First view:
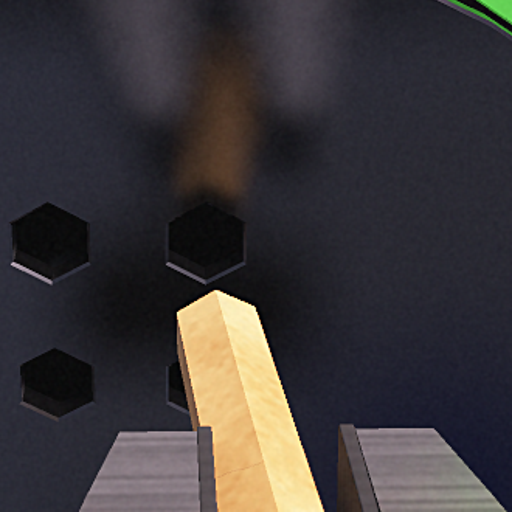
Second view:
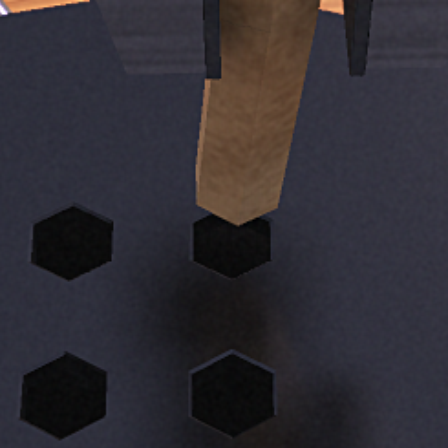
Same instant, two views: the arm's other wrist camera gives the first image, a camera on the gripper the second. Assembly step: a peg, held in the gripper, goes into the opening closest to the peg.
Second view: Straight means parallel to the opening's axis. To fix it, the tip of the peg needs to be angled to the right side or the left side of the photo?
It needs to be angled to the right side.
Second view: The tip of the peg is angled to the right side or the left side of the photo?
It is angled to the left side.
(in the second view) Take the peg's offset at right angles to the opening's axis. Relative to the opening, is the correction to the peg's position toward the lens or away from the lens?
Away from the lens
